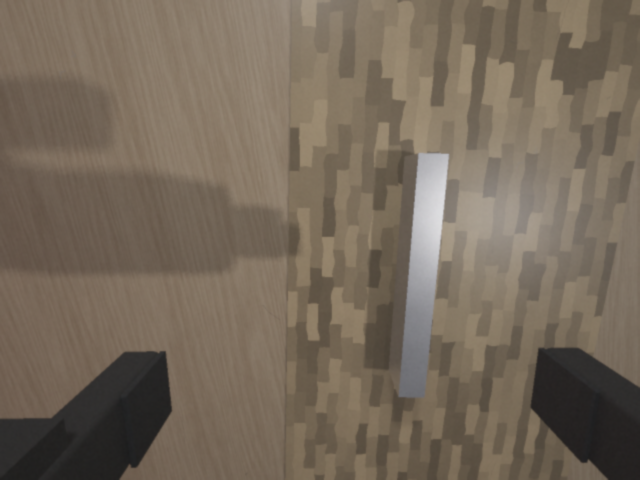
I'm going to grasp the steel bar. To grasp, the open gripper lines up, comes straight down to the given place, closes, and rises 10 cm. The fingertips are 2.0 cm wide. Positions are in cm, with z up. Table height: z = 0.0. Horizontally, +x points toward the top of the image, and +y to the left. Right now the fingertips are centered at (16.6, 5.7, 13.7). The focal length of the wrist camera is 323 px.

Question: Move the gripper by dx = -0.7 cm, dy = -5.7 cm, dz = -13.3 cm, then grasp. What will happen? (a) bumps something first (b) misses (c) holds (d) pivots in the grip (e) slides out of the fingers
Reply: c

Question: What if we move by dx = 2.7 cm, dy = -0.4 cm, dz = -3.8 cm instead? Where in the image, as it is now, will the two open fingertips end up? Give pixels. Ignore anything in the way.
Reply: (217, 261) and (490, 259)

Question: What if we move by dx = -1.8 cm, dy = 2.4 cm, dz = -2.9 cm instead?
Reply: (147, 376) and (420, 373)

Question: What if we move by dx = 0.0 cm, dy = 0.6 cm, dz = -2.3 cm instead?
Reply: (179, 342) and (475, 340)

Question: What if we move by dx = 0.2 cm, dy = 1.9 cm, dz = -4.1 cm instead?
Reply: (168, 317) and (427, 315)

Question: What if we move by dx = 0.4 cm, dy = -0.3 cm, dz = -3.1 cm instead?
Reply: (213, 322) and (492, 319)

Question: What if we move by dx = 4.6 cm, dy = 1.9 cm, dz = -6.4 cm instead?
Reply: (182, 207) and (415, 206)

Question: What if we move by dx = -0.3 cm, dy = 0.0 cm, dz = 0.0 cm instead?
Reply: (170, 389) and (532, 386)

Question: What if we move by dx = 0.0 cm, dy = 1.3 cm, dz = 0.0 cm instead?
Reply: (124, 381) and (488, 377)
